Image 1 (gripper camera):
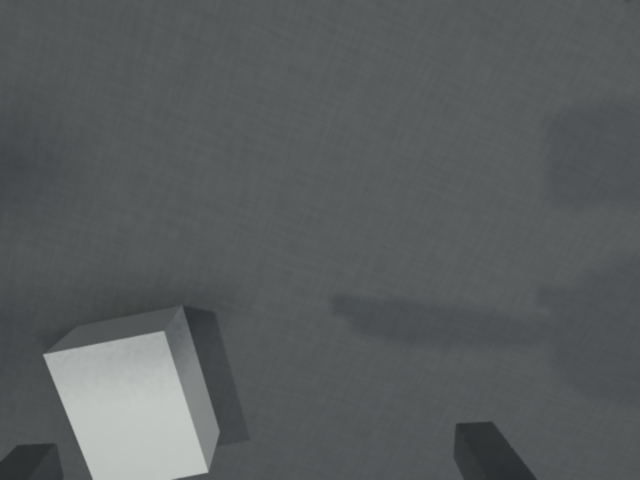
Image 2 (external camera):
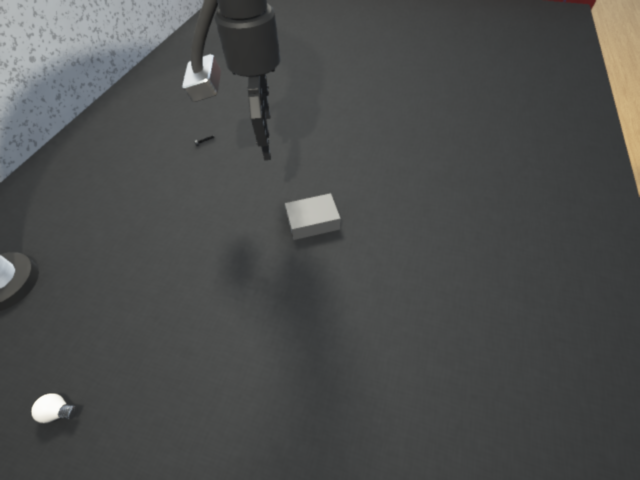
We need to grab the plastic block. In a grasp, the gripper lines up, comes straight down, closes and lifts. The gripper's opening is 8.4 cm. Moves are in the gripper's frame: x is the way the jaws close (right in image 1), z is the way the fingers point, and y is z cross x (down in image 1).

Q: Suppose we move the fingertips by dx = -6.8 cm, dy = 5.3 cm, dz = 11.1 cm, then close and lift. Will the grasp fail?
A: No
